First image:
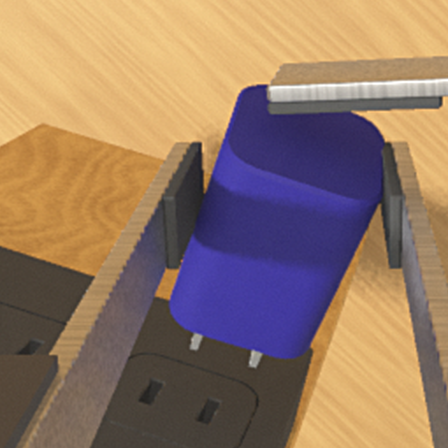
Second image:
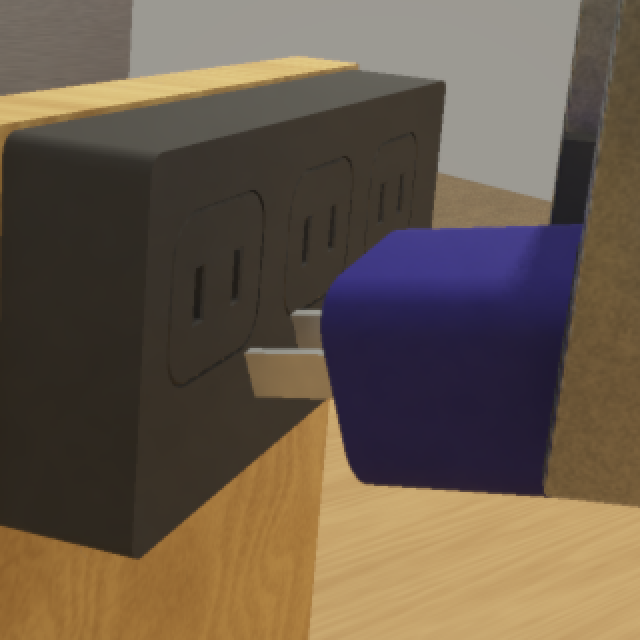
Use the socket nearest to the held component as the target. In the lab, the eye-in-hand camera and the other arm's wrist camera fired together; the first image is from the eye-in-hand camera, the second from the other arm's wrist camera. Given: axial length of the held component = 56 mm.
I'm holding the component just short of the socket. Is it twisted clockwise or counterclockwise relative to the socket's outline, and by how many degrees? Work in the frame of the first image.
Counterclockwise, 11 degrees.
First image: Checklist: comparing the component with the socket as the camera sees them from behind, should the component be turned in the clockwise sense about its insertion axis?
Yes
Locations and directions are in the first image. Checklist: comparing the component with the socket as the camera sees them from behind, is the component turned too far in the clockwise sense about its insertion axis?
No
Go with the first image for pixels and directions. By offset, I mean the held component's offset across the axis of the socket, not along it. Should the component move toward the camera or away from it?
toward
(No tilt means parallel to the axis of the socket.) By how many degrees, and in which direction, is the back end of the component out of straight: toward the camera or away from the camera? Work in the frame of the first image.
13°, toward the camera
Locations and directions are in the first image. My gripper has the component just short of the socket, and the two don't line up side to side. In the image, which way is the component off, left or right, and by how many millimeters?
Right, 6.8 mm
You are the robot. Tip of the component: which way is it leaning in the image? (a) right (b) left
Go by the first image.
b
